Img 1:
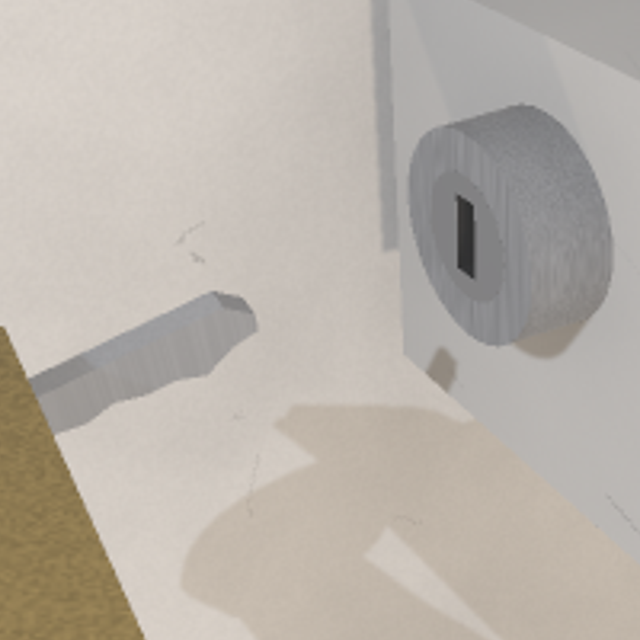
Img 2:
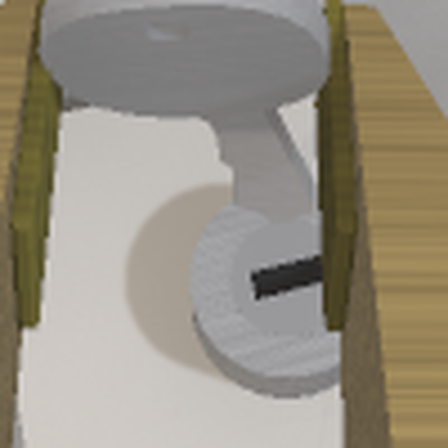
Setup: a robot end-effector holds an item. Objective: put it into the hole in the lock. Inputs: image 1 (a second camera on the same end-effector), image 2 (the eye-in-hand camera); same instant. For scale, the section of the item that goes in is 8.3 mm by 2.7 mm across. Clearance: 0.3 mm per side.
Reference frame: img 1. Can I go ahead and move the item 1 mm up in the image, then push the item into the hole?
No. Swing the item's rear end 8.7° up in the image and 7.2° towards the camera, pivoting on its tip. Roll it 14.3° counterclockwise, as seen from its rear end. Then make that move, and guide it straight in.

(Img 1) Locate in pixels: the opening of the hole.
(466, 237)

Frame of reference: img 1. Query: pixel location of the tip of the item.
(250, 313)

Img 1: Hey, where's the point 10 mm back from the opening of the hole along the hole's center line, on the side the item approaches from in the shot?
(381, 262)

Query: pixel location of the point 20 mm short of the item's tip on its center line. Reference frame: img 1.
(71, 400)

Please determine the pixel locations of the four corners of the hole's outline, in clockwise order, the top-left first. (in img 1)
(456, 192), (474, 205), (475, 281), (458, 268)

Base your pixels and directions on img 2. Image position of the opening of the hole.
(289, 276)

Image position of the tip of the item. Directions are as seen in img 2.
(283, 208)

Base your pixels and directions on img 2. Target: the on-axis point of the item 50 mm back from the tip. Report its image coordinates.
(171, 18)

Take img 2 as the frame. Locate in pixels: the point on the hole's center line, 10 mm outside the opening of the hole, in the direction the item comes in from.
(290, 249)

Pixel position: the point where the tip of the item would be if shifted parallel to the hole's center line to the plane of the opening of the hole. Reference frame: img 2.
(280, 281)

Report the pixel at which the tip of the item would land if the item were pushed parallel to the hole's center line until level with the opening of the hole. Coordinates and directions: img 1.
(468, 247)
